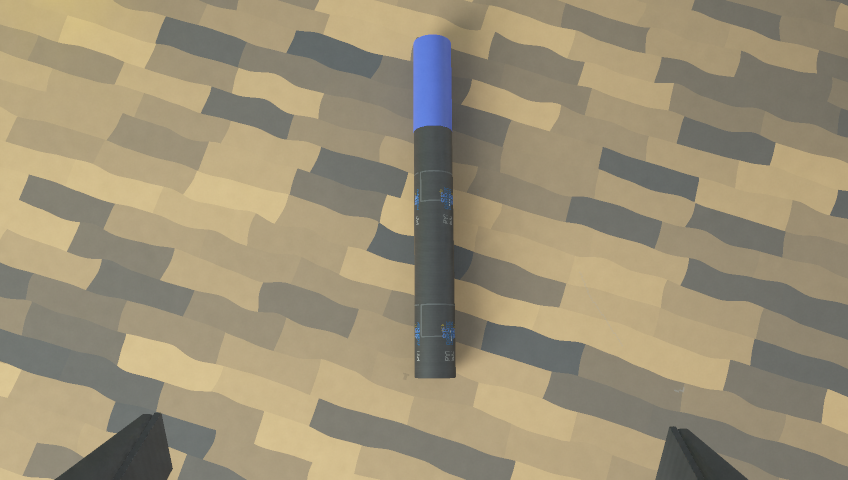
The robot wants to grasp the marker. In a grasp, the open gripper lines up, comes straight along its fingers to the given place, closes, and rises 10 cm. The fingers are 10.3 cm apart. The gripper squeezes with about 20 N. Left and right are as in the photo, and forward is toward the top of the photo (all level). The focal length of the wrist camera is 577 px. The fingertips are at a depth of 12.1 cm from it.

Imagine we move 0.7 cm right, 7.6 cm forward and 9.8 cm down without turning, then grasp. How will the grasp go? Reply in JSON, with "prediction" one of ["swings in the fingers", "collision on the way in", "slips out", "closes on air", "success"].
{"prediction": "success"}

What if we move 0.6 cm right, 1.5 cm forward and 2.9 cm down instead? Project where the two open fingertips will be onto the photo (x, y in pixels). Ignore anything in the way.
(243, 364) and (634, 375)

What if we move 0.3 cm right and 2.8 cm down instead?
(228, 422) and (629, 433)
